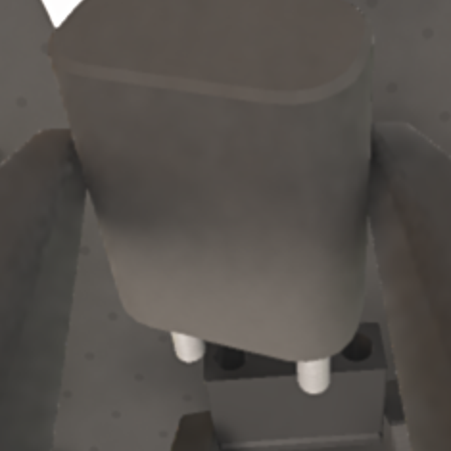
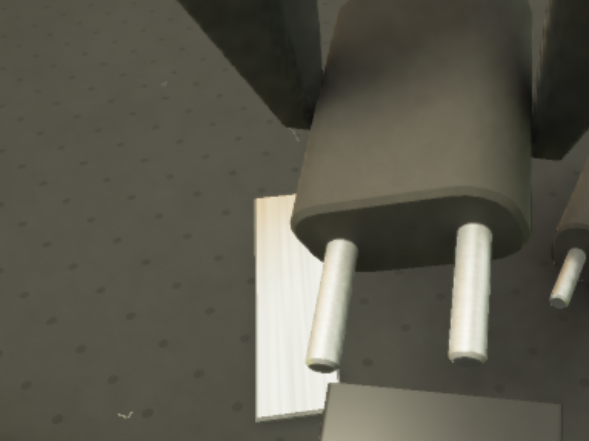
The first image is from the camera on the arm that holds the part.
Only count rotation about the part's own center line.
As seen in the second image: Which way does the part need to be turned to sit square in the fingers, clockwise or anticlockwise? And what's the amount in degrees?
20 degrees clockwise

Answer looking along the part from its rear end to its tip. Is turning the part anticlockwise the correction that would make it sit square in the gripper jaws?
yes

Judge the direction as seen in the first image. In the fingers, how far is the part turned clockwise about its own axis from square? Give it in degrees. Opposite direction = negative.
20
